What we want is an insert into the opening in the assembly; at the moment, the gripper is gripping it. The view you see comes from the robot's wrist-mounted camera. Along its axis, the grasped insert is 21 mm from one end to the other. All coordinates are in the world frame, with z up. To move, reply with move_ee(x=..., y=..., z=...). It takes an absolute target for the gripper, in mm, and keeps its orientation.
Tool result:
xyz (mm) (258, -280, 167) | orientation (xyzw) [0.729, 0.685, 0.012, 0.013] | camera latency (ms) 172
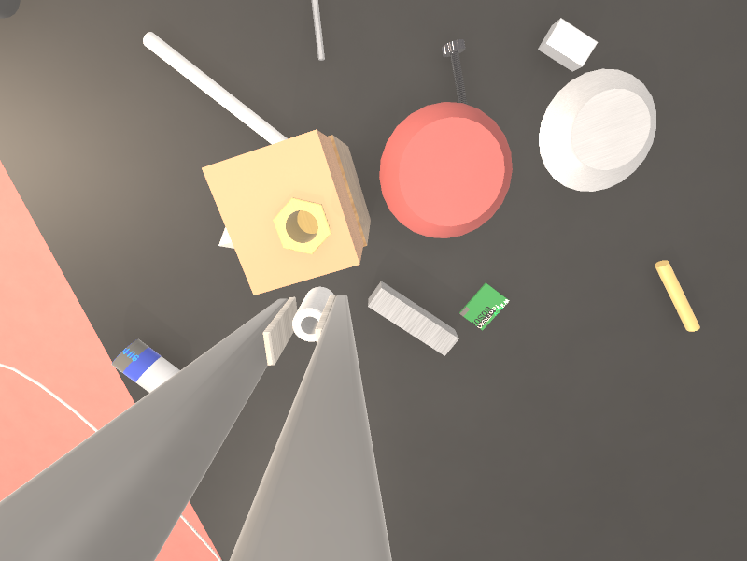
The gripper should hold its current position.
move_ee(x=258, y=-280, z=167)
